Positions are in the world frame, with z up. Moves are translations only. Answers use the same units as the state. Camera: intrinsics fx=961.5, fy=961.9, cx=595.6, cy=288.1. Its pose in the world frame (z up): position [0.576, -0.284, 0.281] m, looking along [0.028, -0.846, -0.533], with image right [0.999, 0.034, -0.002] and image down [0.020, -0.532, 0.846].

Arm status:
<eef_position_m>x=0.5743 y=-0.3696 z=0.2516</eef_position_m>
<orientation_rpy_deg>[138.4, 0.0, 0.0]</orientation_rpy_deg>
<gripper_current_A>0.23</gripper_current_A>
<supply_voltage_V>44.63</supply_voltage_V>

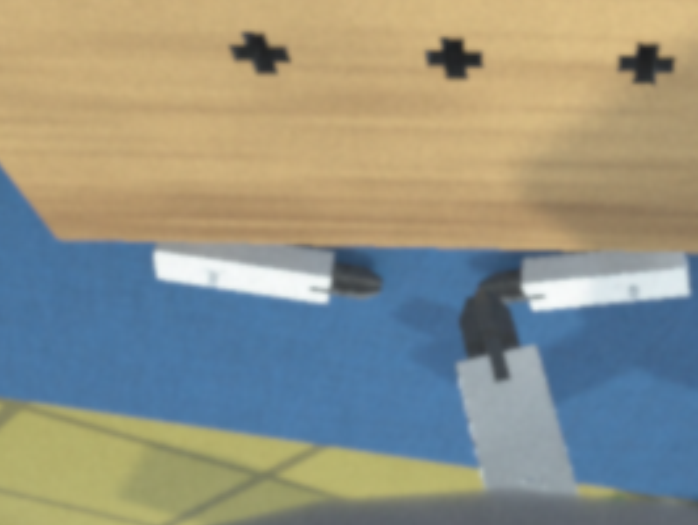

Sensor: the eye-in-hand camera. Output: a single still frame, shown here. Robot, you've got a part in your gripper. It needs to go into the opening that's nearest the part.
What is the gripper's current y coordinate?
-0.3696
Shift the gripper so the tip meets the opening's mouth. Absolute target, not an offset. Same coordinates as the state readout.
x=0.5701 y=-0.3638 z=0.2239
